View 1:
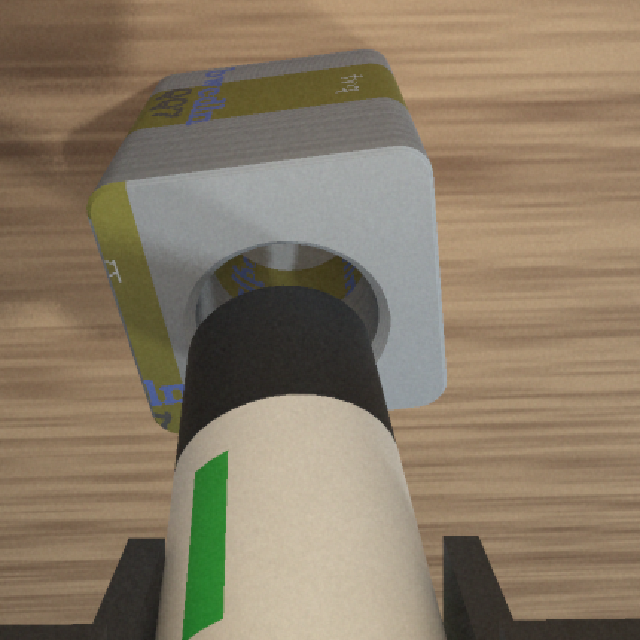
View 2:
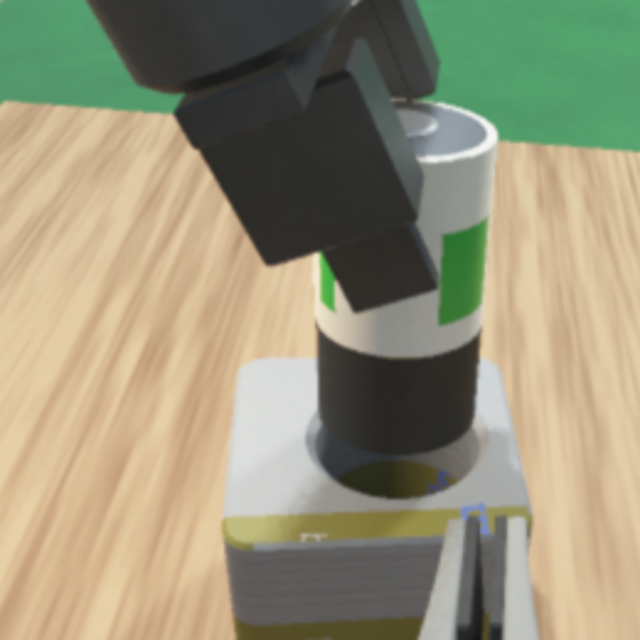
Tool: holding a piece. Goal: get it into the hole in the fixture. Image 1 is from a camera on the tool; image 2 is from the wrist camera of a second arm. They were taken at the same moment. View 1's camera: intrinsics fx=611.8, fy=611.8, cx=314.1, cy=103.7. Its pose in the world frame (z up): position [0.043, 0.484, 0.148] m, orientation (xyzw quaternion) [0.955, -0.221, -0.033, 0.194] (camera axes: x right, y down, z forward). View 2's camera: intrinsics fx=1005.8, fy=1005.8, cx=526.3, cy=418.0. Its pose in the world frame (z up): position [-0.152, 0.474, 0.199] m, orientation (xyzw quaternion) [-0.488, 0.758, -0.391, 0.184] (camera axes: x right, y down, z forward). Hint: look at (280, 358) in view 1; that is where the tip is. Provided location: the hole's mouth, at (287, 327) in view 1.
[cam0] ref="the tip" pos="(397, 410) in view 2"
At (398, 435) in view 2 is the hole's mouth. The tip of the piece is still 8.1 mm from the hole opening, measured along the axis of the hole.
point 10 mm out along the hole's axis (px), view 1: (286, 368)
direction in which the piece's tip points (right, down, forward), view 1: [-0.11, -0.38, 0.92]
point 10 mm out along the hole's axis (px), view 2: (399, 399)
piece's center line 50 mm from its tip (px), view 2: (403, 185)
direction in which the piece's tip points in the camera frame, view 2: [-0.09, 0.82, 0.56]
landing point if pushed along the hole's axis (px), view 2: (396, 439)
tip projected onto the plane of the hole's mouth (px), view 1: (281, 326)
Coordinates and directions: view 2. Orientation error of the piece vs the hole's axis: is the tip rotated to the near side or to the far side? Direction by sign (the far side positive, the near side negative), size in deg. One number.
-5
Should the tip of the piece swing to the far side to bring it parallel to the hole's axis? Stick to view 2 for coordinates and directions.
yes
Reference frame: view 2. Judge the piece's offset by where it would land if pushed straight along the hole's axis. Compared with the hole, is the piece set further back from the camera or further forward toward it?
Further forward
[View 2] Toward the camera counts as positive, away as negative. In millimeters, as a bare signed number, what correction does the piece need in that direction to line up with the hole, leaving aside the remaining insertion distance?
-1
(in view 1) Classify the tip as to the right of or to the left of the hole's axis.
left
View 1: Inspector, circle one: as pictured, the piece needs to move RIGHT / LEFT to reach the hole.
Right
